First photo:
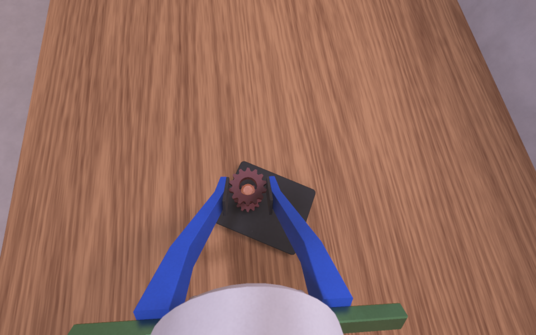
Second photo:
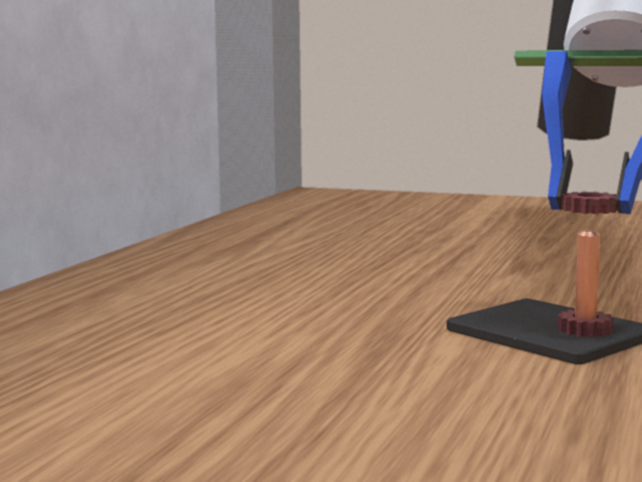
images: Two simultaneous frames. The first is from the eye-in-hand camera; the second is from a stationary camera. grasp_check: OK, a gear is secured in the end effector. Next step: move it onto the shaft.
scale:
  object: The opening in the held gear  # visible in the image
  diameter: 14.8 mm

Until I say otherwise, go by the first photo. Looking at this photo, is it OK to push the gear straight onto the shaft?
Yes. It's lined up and straight, so slide it straight on.
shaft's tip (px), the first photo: (247, 190)
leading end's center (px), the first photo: (247, 187)
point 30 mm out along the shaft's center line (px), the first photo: (247, 183)
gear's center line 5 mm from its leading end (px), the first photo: (247, 186)
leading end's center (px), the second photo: (589, 210)
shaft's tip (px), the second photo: (589, 230)
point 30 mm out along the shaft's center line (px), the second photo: (591, 177)
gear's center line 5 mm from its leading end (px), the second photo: (590, 201)
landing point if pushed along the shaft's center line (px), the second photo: (589, 230)
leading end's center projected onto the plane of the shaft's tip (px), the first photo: (247, 190)
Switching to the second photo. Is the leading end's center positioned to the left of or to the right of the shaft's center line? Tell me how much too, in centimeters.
0.00 cm
